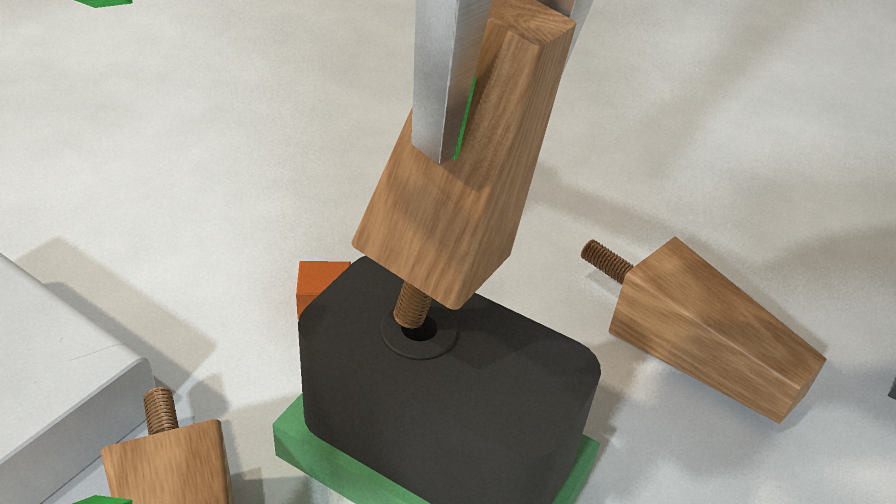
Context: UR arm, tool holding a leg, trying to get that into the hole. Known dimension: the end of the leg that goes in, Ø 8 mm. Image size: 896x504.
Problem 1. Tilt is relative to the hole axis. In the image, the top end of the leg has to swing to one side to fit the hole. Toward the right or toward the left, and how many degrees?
Toward the left, 12°
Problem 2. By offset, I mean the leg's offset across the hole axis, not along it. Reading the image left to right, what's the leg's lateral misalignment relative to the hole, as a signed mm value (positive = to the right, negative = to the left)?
-2.9 mm
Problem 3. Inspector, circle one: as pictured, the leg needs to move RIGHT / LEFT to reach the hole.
Right
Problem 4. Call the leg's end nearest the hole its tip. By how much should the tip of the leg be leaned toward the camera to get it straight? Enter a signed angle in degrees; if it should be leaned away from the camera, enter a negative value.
-2°
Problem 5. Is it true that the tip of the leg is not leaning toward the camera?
No
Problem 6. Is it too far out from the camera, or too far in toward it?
Too far out from the camera, 2.3 mm.
